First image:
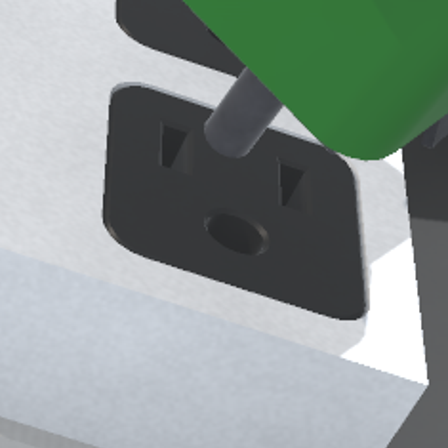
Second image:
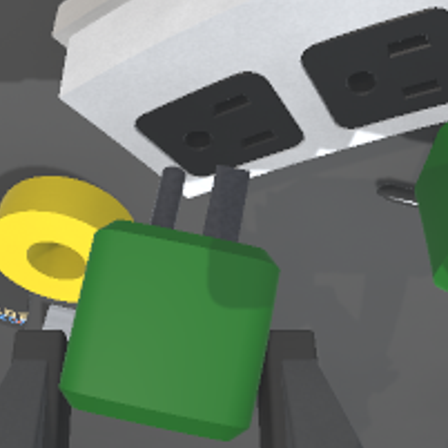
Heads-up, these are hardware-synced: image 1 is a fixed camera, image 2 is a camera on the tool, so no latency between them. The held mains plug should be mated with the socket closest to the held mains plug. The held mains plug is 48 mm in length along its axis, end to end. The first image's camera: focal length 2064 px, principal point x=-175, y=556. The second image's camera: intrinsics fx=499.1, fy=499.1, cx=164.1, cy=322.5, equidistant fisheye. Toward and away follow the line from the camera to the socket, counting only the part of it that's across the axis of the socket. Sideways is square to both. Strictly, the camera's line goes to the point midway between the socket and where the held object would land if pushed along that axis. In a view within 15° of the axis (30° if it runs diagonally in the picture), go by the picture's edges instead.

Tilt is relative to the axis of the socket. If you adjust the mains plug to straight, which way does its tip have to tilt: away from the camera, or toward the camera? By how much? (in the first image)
Toward the camera, 15.2 degrees
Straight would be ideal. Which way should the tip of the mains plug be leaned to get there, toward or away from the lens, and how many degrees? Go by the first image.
Toward the lens, 15.2°
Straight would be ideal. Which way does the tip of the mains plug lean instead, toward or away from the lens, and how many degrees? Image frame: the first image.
Away from the lens, 15.2°
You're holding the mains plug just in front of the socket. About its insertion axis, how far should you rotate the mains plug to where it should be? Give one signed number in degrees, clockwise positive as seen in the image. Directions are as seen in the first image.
-34.6°
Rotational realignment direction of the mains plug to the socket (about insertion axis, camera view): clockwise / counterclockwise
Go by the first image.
counterclockwise
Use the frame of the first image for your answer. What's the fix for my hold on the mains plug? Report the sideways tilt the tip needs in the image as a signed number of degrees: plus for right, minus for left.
6.9°
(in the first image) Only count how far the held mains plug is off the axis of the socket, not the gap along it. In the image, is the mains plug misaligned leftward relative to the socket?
Yes
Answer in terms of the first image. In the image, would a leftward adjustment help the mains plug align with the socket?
No
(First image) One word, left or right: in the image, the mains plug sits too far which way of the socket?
left
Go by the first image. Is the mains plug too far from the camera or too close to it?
Too close to the camera, by 4.0 mm.
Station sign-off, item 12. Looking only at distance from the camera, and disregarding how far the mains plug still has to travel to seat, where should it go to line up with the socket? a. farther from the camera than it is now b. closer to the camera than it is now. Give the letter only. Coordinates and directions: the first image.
a
